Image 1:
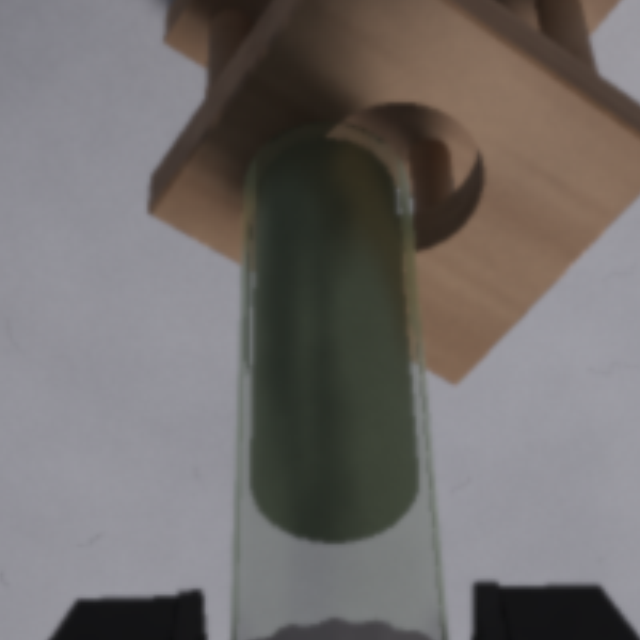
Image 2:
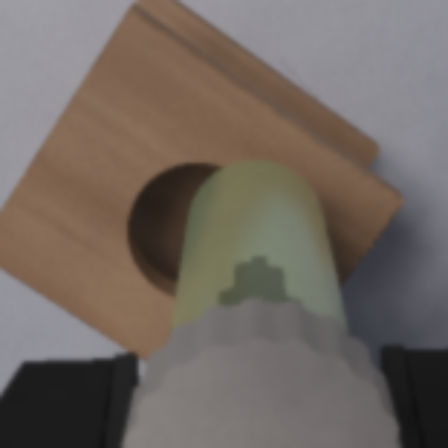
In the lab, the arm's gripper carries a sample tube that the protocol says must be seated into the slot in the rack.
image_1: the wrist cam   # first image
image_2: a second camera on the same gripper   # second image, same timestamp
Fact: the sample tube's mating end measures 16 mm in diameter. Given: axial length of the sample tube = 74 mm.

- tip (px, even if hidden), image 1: (326, 190)
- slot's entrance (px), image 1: (397, 181)
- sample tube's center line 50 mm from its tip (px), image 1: (337, 563)
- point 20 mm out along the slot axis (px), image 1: (407, 310)
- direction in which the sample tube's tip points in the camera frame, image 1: [-0.03, -0.76, 0.65]
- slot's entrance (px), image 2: (197, 233)
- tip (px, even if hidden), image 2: (255, 226)
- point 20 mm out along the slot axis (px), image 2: (192, 278)
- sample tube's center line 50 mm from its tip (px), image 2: (259, 362)
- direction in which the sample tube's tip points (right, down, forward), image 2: [-0.02, -0.36, 0.93]
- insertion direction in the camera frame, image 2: [-0.02, -0.36, 0.93]
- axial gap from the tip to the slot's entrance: 0 mm
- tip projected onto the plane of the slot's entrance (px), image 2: (255, 226)
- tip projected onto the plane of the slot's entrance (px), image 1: (326, 190)
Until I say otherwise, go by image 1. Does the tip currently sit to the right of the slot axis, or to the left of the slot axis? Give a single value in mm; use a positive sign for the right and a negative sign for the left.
-7
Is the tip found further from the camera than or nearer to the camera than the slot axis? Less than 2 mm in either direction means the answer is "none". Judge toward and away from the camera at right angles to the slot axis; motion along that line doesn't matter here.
none
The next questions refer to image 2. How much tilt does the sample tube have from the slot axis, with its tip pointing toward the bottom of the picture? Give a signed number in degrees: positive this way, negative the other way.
0
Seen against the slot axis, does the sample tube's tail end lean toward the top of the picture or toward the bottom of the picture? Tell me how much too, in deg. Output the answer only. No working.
0°
